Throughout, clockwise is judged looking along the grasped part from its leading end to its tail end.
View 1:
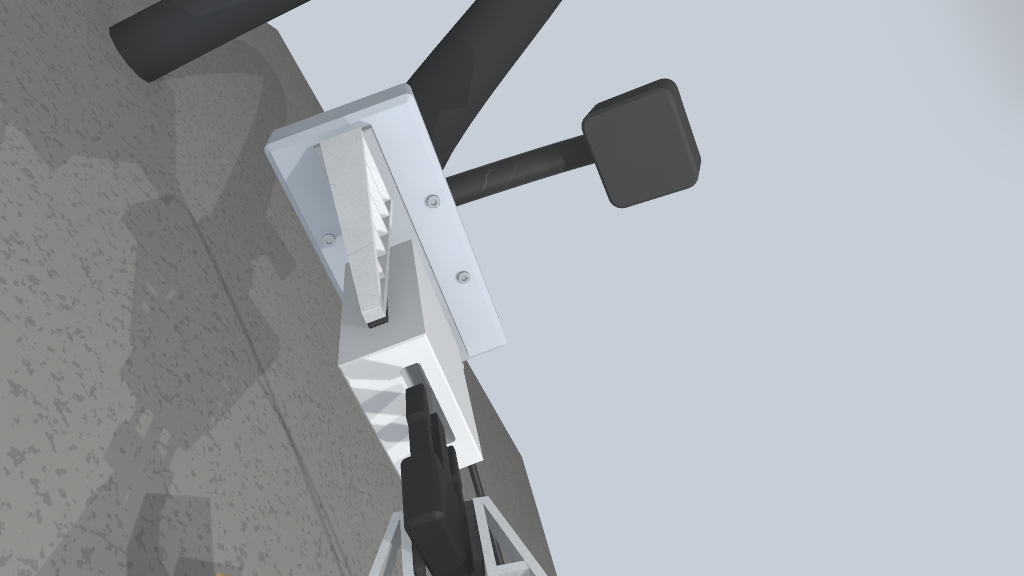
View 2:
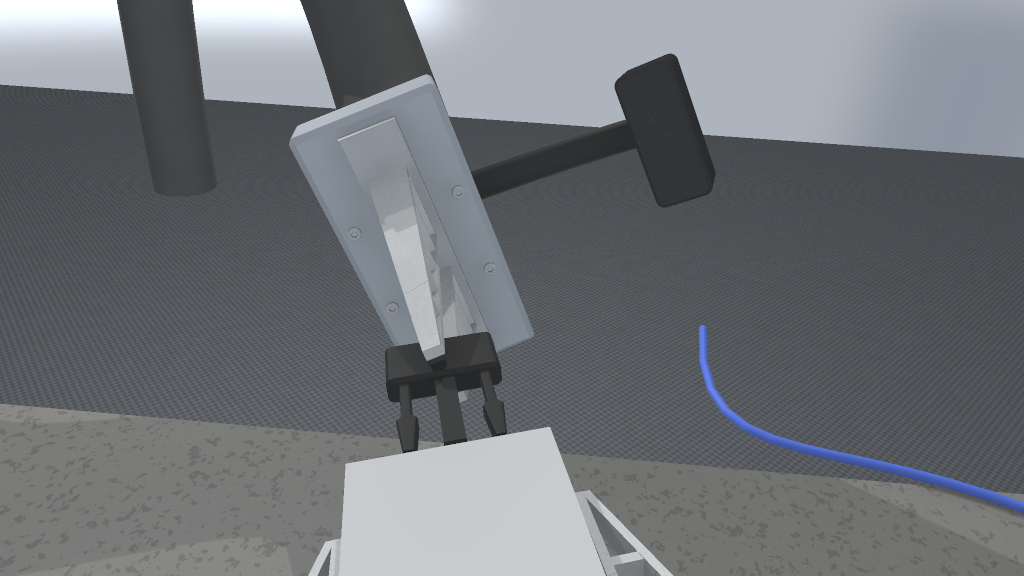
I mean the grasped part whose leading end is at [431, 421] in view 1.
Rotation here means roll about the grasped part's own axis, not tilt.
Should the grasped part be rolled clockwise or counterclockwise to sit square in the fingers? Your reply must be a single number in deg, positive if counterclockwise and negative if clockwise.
15
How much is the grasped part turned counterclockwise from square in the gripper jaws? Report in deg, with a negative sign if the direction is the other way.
-15
